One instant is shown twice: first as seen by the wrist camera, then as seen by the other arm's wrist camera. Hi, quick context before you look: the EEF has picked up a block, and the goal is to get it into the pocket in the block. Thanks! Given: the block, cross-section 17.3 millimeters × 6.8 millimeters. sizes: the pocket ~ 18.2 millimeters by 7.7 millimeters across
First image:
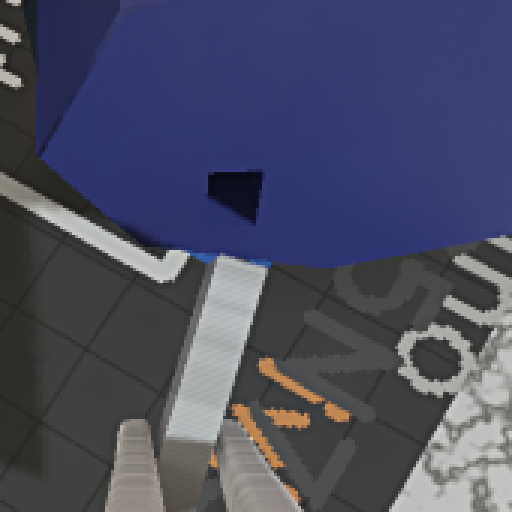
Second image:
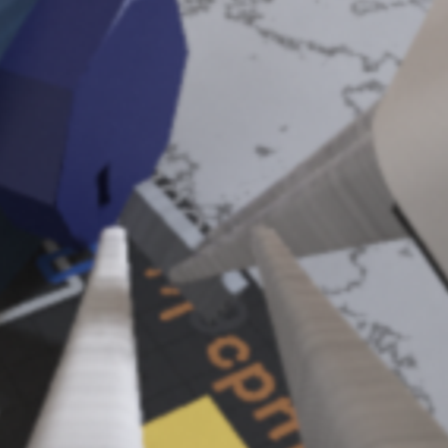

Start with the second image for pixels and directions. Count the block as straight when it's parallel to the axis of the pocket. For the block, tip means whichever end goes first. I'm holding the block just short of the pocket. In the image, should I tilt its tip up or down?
Down
